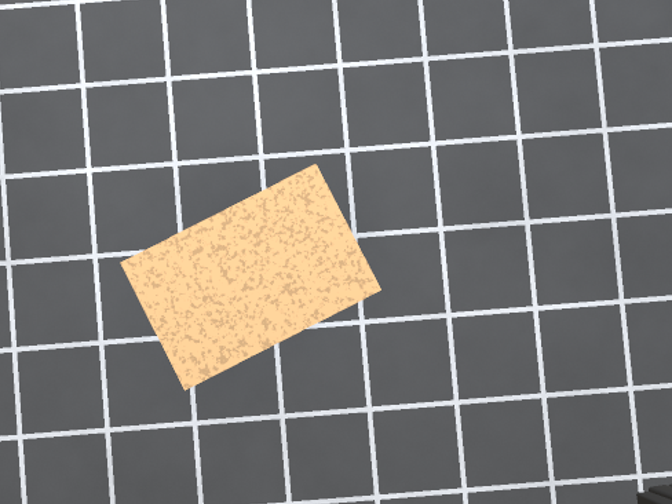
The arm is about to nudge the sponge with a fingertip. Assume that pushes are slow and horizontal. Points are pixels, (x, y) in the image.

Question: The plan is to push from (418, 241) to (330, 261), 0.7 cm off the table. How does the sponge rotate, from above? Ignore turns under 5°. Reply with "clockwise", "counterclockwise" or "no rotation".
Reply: no rotation
